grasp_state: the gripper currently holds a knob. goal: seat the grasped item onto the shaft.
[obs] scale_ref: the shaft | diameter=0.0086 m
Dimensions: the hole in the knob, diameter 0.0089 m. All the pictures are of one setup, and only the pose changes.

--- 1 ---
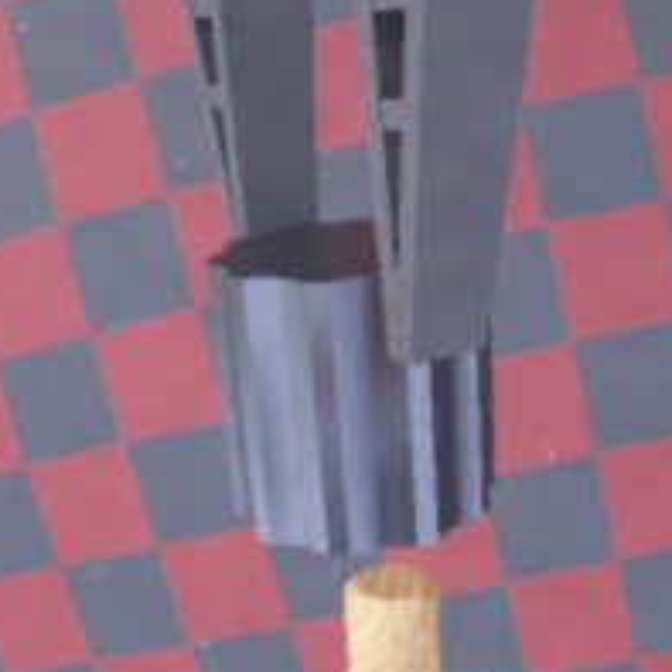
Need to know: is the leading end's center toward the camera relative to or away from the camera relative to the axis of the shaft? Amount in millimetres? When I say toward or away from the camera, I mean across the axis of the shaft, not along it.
0 mm
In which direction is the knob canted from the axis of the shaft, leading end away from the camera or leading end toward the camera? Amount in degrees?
Toward, 3°
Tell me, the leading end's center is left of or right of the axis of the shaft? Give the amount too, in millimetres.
Left, 2 mm
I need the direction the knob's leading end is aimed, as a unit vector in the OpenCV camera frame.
[0.04, 0.92, 0.38]

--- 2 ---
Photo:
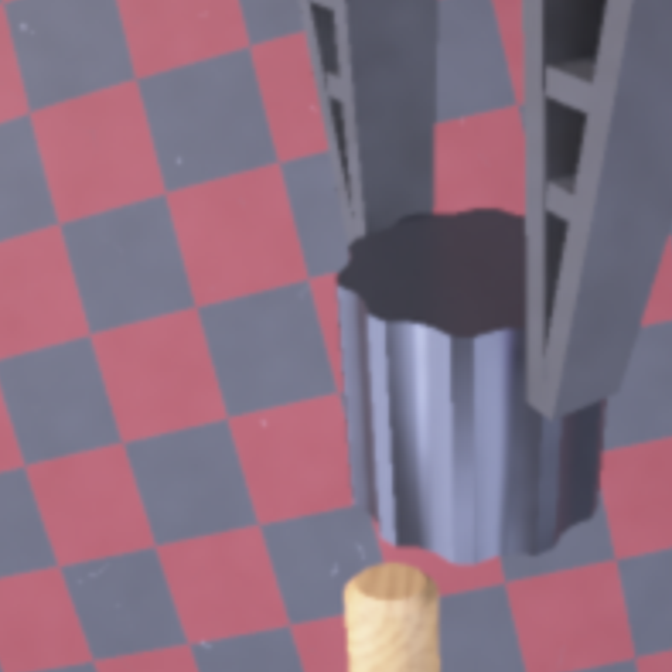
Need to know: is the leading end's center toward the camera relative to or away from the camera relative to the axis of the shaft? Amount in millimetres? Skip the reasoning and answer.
Away, 5 mm
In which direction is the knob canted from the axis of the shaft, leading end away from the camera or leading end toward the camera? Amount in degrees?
Away, 11°
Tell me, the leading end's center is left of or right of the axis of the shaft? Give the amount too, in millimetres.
Right, 8 mm
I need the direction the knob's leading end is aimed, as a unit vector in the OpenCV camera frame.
[0.01, 0.81, 0.59]

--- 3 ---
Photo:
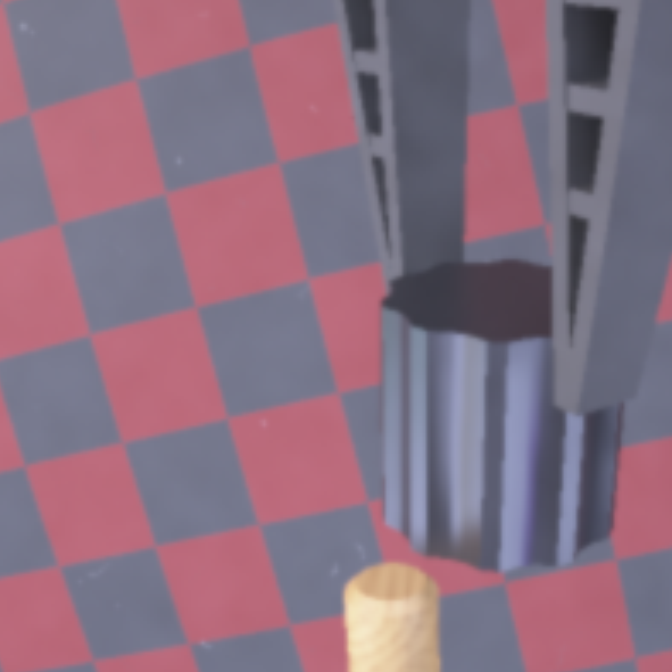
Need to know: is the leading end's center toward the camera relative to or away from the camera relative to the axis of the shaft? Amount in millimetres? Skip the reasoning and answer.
Away, 11 mm
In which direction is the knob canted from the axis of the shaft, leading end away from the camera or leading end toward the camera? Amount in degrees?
Away, 1°
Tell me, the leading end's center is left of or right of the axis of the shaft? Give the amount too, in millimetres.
Right, 10 mm
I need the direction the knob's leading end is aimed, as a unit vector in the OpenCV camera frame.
[-0.01, 0.90, 0.44]

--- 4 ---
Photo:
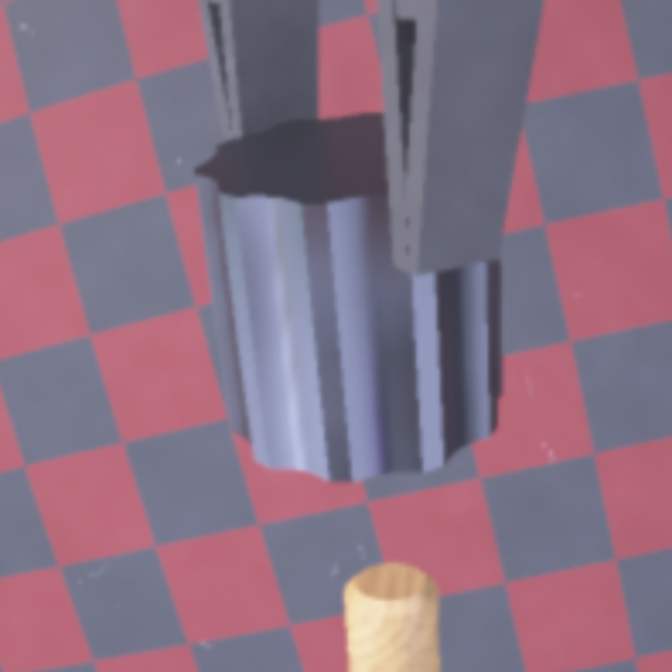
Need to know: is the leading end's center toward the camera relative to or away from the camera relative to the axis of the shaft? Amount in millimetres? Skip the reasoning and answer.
Toward, 1 mm
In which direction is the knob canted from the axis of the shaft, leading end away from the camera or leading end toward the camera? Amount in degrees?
Away, 6°
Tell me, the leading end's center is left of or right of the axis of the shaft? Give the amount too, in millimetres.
Left, 1 mm
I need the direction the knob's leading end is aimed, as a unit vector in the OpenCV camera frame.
[0.04, 0.85, 0.52]

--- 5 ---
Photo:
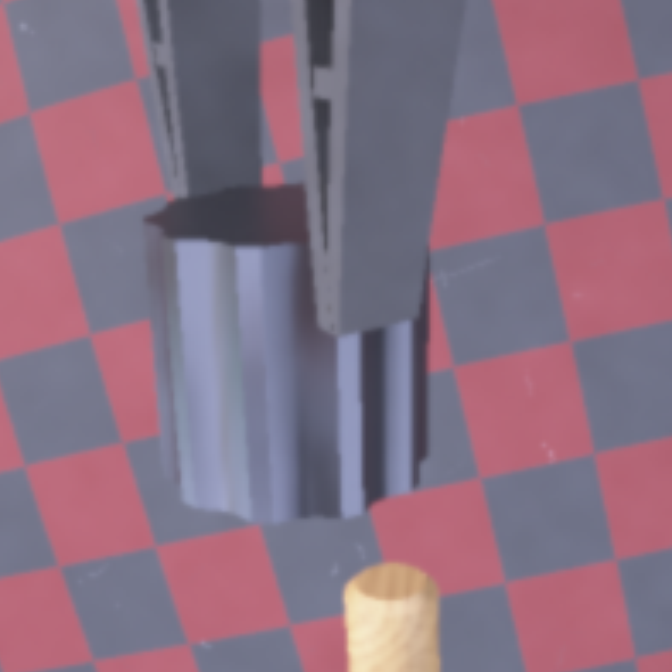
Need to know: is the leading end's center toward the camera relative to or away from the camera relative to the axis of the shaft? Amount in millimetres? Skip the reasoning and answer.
Away, 1 mm
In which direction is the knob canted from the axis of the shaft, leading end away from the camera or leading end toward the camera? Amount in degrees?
Toward, 1°
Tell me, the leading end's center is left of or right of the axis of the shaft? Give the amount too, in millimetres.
Left, 8 mm
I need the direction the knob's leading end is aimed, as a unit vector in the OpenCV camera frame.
[-0.01, 0.91, 0.41]

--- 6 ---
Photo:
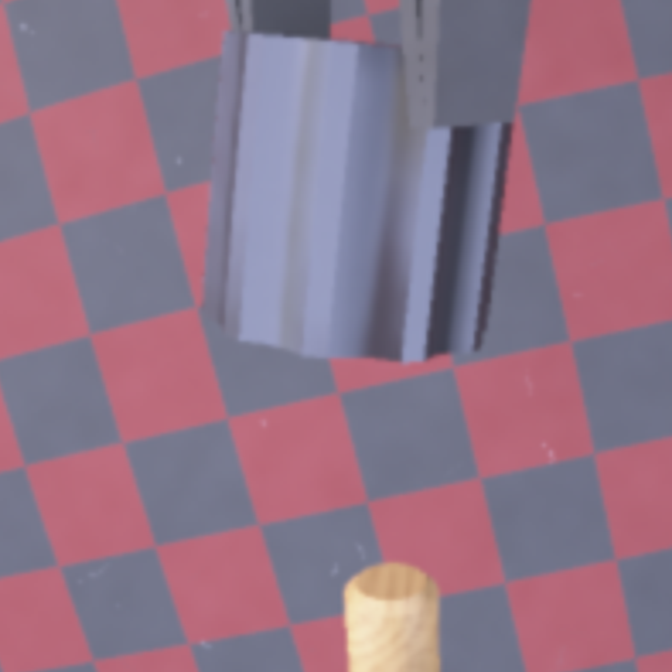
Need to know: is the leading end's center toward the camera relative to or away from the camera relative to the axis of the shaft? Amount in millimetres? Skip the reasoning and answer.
Toward, 2 mm
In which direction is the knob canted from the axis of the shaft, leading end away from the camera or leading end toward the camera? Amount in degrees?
Toward, 5°
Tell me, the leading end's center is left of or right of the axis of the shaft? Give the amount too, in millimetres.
Left, 3 mm
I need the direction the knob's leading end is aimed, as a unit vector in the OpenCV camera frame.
[-0.12, 0.93, 0.33]

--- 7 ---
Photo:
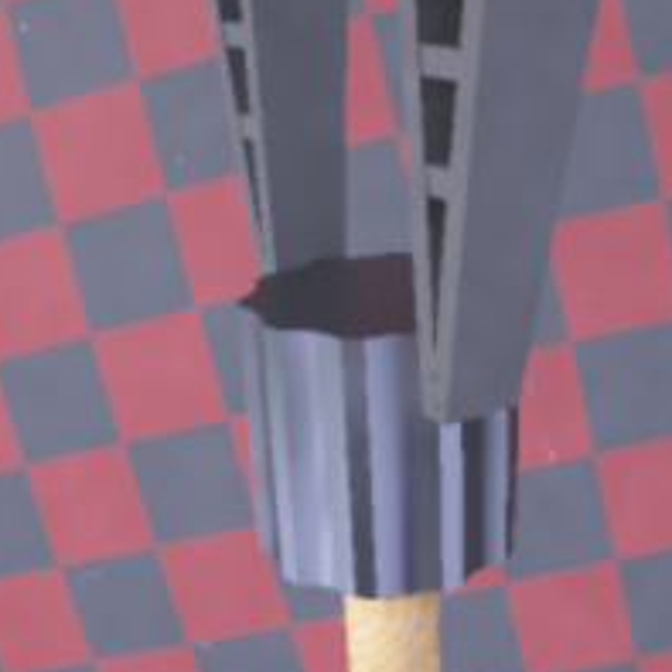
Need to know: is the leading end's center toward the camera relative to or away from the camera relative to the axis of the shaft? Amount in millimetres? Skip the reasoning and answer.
0 mm
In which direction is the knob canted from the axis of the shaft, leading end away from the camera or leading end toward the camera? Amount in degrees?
0°
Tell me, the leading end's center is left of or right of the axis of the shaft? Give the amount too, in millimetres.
0 mm
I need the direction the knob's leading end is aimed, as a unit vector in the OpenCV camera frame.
[0.01, 0.90, 0.43]

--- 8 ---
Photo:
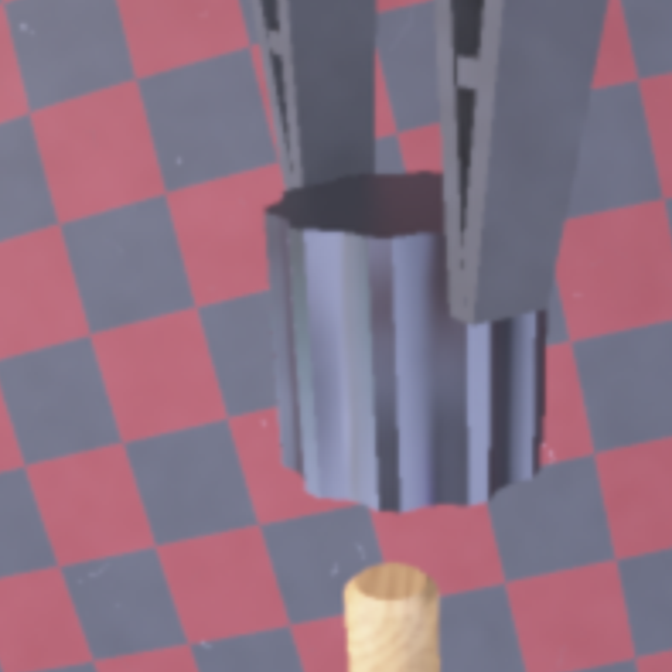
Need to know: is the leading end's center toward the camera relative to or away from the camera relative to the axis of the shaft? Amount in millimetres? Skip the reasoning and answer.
Away, 1 mm
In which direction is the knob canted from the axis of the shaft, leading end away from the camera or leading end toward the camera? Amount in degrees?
0°
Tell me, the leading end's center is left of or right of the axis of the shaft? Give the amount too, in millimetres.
Right, 2 mm
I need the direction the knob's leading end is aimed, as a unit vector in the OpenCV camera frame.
[0.01, 0.90, 0.43]
